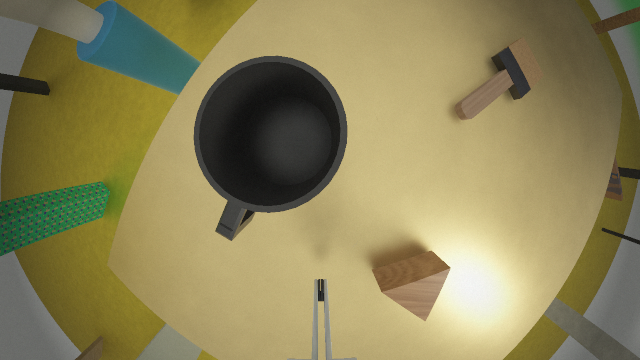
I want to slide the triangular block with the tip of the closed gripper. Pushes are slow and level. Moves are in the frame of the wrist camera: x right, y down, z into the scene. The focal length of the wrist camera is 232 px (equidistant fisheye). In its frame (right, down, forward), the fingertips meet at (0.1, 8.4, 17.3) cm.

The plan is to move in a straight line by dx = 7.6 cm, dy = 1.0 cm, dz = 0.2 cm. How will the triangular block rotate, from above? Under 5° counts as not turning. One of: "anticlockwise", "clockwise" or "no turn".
clockwise

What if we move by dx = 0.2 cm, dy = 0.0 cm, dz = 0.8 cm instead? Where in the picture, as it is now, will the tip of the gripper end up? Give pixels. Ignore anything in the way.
(323, 280)

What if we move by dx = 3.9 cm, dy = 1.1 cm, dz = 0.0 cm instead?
(367, 295)

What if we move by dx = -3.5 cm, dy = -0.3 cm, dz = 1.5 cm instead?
(280, 273)

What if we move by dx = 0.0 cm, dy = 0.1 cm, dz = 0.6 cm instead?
(320, 283)
